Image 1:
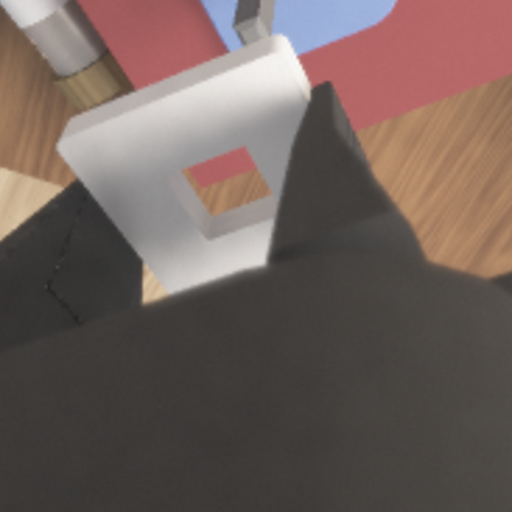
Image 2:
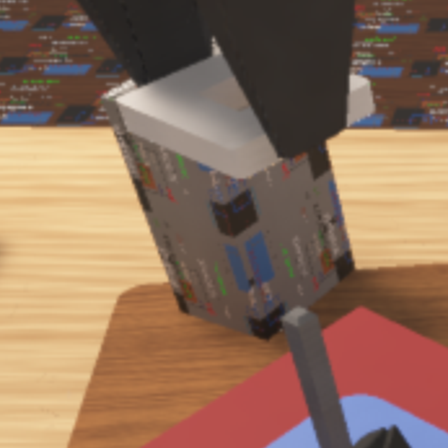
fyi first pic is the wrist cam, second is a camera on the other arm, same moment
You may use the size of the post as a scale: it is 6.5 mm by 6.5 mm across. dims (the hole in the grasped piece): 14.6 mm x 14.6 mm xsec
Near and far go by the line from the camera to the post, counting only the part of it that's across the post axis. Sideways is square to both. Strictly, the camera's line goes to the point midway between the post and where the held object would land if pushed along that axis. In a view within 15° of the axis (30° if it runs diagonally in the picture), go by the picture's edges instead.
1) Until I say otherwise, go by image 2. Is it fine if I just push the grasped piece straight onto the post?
Yes. It's lined up and straight, so push it straight on.
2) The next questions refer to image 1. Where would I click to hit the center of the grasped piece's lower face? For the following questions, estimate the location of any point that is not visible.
[228, 172]
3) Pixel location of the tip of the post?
[251, 36]
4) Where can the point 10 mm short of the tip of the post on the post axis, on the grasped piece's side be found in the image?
[248, 56]
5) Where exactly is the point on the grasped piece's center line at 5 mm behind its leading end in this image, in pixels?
[226, 188]
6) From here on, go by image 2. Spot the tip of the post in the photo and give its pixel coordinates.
[297, 312]
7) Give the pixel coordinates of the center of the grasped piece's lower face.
[252, 120]
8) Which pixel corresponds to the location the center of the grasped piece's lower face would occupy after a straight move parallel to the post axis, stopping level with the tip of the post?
[306, 311]
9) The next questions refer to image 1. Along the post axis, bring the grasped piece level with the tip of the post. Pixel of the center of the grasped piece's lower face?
[248, 44]
